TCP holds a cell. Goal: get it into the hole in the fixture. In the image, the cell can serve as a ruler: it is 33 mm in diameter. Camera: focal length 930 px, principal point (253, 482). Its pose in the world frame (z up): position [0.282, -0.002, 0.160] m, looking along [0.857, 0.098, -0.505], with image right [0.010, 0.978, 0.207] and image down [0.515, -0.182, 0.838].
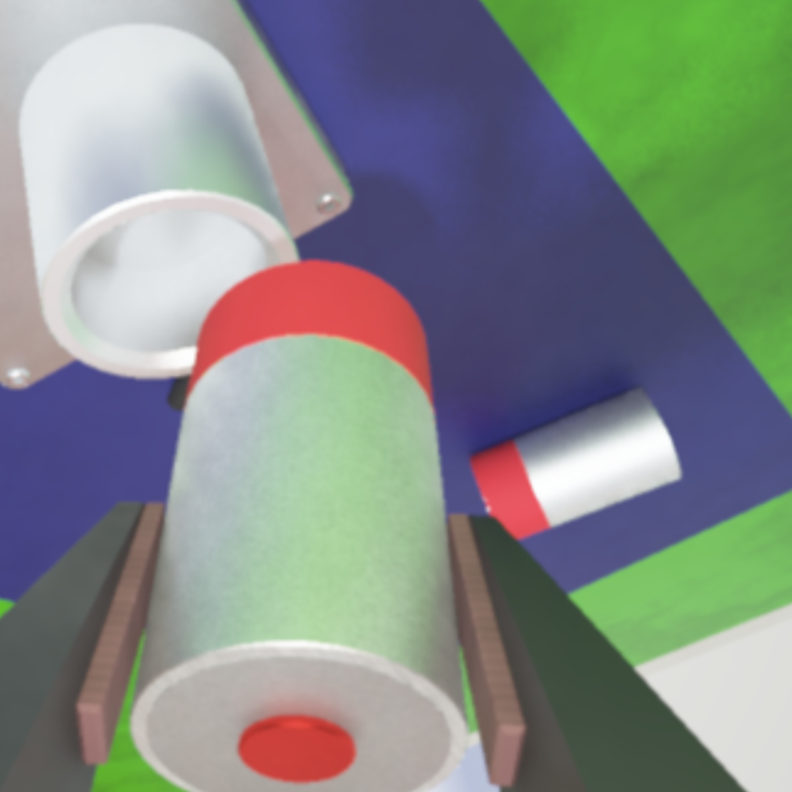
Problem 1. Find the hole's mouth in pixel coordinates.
(173, 296)
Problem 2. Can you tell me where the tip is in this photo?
(310, 359)
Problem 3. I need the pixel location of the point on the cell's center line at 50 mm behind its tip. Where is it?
(300, 649)
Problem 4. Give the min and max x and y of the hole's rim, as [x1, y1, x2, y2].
[72, 219, 271, 361]
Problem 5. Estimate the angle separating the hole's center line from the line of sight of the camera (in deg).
48°
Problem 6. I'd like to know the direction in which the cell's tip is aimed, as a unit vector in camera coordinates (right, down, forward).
[0.07, -0.71, 0.70]
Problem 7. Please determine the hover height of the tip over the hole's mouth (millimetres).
26.4 mm
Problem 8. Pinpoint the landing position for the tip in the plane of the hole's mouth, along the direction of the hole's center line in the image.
(270, 230)
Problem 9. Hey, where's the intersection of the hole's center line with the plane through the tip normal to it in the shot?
(201, 424)
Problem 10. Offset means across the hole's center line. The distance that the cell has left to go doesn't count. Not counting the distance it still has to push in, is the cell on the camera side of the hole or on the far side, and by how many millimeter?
On the camera side, 8.8 mm.
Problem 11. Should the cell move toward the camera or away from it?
away
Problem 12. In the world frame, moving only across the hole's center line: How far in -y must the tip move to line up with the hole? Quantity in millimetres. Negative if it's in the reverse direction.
+16.5
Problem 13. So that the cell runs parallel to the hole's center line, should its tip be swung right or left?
Left
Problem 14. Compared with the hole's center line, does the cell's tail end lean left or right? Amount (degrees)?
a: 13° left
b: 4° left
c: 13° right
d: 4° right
a
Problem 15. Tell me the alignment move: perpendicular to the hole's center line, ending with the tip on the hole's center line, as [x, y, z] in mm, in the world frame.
[11.3, -16.5, 0.0]
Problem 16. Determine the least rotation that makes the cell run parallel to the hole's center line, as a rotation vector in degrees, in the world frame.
[-15, 14, 0]
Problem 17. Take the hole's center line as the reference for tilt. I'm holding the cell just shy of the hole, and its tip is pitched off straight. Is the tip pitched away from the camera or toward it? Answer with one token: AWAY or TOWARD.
AWAY
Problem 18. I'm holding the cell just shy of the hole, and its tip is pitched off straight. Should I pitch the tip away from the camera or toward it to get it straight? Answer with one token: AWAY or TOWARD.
TOWARD
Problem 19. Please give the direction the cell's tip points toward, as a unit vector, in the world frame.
[0.24, 0.26, -0.94]
